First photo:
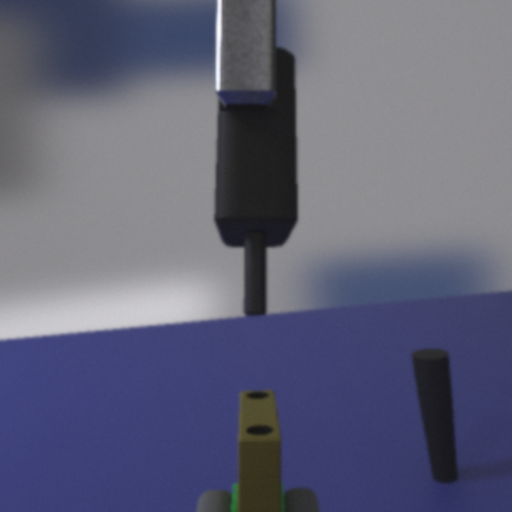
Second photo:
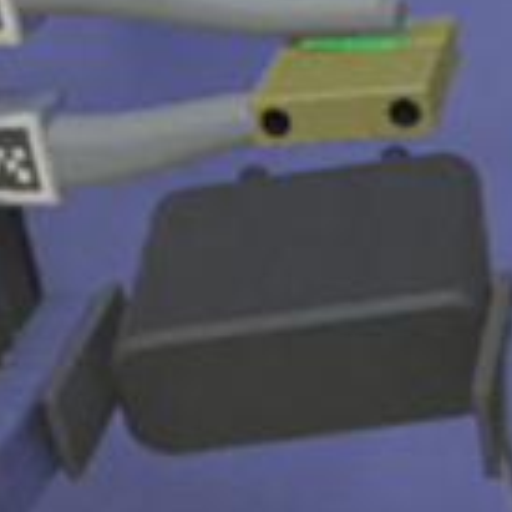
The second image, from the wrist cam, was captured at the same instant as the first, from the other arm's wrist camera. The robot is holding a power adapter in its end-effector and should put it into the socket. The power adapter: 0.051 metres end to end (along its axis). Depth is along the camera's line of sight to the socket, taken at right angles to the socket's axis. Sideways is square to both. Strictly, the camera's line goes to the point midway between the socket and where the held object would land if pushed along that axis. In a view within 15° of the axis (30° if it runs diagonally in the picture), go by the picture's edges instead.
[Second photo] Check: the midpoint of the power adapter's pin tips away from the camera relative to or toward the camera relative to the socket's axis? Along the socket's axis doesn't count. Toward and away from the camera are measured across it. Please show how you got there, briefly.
The second photo: leading end at (324, 167), socket at (339, 118)
The first photo: leading end at (254, 315), socket at (258, 411)
Let g be the gap along the axis, d the offset away from the second photo's camera, and s the offset to the right in the second photo
s ≈ 1.0 mm
In the second photo it looks 6.7 mm out along the axis: 0.47 g + 0.88 d = 6.7
In the first photo it looks 17.3 mm out along the axis: 0.95 g - 0.16 d + 0.27 s = 17.3
Solving: g = 17.6 mm, d = -1.8 mm
Final answer: Toward
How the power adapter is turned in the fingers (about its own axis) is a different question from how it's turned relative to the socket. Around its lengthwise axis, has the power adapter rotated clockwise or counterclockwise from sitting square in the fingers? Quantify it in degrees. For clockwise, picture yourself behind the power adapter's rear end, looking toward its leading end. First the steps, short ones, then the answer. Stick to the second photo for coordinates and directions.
Across its leading end, its midline runs from (238, 180) to (411, 155)
Square in the fingers, that would run from (238, 177) to (411, 157)
So it's rolled about 2° counterclockwise
Final answer: 2 deg counterclockwise
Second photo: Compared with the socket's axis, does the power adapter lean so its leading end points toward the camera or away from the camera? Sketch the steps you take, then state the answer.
If it were straight, the power adapter would be seen about 30° from end-on
It's seen about 26° from end-on
Its rear end leans 30 - 26 = 4° toward the camera, so its leading end points away from the camera
Final answer: Away
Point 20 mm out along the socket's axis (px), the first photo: (259, 304)
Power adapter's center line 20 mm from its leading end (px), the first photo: (255, 217)
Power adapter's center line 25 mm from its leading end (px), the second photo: (315, 259)
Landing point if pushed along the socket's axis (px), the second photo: (350, 111)
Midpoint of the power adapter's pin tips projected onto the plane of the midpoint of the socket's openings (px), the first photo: (253, 408)
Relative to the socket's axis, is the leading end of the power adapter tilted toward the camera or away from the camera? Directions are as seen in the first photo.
Toward
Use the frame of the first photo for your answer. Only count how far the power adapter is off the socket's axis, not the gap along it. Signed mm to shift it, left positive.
-0.9 mm
